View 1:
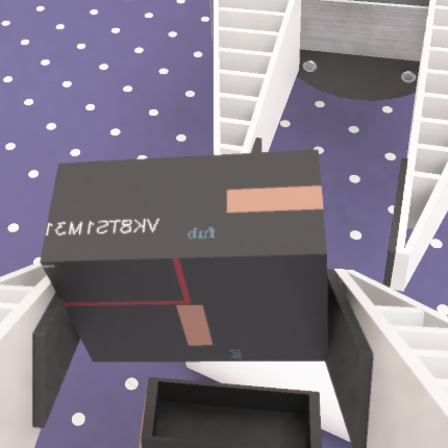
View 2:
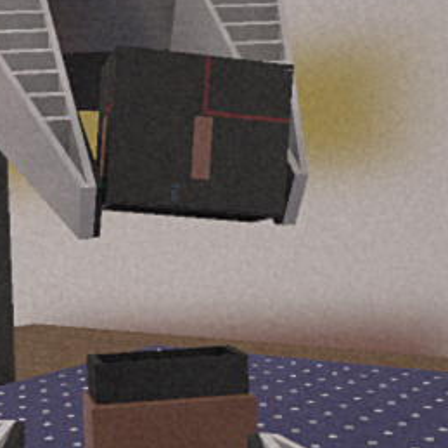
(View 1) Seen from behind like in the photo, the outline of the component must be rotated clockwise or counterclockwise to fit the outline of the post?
clockwise
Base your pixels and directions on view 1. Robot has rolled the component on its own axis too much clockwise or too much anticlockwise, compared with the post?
anticlockwise
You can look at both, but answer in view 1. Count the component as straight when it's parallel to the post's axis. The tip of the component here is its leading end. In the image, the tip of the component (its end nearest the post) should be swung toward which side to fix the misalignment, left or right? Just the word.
left
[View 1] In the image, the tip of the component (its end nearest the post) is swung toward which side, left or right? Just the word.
right
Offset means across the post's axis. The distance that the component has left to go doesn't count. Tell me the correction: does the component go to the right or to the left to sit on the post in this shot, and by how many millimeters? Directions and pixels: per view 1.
To the right, 5.0 millimeters
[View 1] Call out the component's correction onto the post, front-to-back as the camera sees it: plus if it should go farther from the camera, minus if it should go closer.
-2.1 mm
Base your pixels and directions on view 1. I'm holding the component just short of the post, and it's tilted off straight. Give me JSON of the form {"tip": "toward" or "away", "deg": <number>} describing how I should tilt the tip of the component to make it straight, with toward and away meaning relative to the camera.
{"tip": "toward", "deg": 5}
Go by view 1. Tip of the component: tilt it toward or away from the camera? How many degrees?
Toward, 5°
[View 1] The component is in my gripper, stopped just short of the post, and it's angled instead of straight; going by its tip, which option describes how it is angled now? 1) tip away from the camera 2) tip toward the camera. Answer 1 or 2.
1
